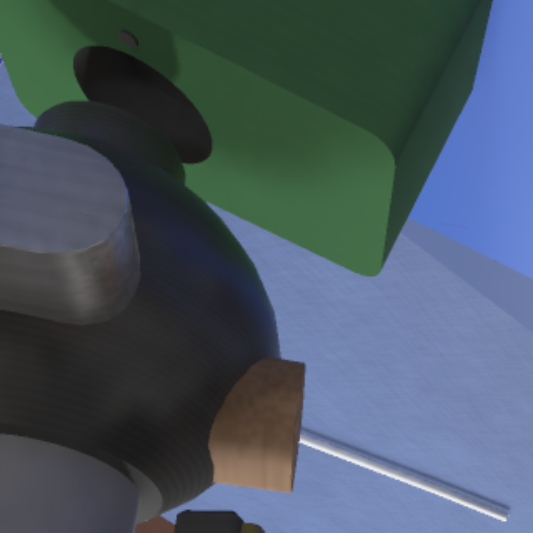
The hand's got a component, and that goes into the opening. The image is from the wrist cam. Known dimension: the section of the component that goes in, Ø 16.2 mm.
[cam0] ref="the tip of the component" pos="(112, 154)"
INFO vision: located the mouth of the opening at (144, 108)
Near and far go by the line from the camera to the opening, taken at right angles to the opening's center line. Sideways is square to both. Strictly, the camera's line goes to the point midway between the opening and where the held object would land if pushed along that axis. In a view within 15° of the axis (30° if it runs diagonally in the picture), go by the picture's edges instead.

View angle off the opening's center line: 60°
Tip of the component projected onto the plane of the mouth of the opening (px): (146, 102)
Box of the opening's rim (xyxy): [73, 45, 212, 163]
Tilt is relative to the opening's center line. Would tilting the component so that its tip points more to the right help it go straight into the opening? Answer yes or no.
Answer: yes
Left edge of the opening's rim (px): (74, 55)
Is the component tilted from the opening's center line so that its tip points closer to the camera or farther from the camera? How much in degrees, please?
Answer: Farther, 13°
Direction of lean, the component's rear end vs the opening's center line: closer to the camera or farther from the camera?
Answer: Closer
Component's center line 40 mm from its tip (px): (41, 458)
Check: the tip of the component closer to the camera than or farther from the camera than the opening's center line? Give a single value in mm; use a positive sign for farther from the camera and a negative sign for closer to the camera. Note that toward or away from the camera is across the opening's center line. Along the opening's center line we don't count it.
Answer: -1.4
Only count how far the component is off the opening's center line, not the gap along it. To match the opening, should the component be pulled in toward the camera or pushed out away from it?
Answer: Pushed out
